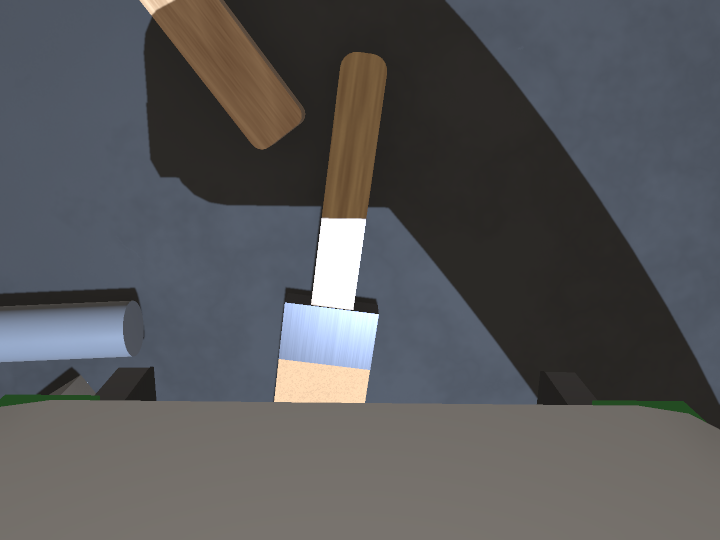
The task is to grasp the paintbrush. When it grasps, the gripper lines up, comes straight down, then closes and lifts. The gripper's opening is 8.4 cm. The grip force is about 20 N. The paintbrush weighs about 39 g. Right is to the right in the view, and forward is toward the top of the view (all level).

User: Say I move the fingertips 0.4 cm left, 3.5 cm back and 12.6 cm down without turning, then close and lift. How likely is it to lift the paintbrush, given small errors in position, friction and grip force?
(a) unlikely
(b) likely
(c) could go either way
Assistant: b
